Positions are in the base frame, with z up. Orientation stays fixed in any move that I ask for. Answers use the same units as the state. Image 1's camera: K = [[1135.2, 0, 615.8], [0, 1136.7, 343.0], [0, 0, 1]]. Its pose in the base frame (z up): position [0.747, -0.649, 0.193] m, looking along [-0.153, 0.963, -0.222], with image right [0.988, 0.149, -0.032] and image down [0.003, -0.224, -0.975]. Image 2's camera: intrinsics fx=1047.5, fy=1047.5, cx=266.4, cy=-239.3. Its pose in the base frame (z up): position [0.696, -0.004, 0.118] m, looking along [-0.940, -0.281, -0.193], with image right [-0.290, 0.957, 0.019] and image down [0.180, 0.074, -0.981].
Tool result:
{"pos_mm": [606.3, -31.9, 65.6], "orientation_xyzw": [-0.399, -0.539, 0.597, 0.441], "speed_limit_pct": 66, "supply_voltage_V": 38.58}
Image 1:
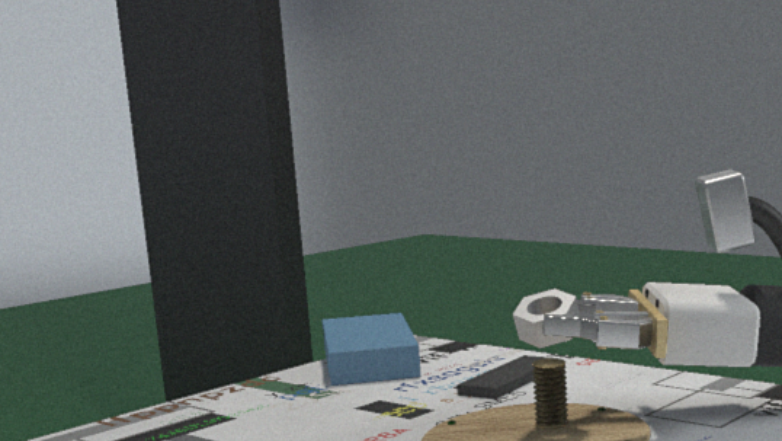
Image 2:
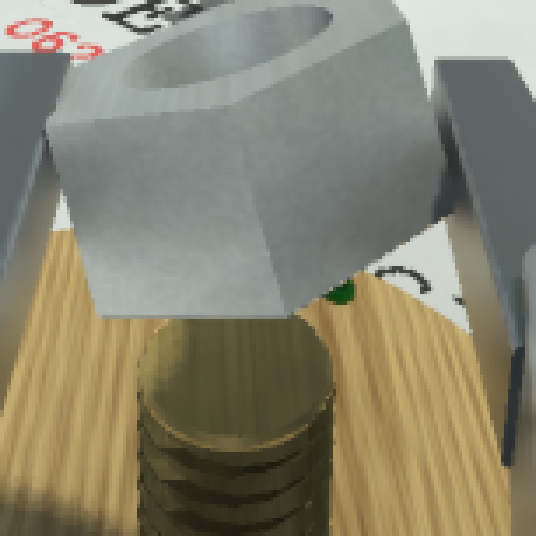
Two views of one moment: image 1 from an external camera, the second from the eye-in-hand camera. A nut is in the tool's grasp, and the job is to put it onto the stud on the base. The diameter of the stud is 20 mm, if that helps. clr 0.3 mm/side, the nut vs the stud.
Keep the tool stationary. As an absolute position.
[606.3, -31.9, 65.6]
